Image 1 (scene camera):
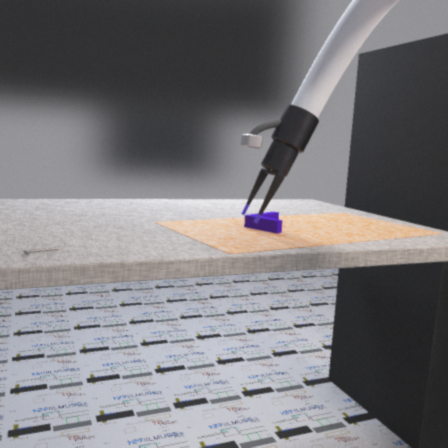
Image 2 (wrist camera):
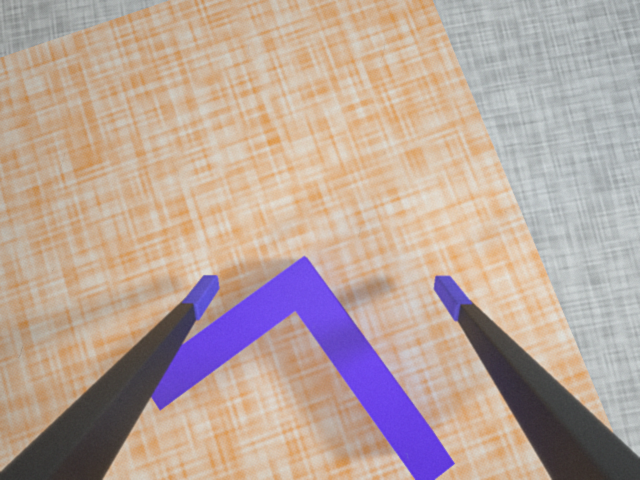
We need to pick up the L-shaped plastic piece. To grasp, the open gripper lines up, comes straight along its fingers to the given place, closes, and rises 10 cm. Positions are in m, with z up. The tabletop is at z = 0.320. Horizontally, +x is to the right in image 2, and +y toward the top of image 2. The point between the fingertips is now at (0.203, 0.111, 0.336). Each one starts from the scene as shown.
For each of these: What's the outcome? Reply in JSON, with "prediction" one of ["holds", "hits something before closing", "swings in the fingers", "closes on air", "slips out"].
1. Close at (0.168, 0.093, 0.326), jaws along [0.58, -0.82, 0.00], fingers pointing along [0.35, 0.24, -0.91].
{"prediction": "holds"}
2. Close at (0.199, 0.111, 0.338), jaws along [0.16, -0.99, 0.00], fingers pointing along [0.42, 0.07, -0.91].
{"prediction": "holds"}
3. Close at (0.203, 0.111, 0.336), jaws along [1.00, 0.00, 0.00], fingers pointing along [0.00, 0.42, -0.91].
{"prediction": "slips out"}
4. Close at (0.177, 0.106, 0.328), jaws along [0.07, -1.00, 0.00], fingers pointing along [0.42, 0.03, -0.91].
{"prediction": "holds"}
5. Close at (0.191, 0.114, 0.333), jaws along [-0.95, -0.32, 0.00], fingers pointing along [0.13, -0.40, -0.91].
{"prediction": "slips out"}
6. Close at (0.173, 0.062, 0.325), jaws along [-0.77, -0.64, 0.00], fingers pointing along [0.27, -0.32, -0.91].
{"prediction": "hits something before closing"}
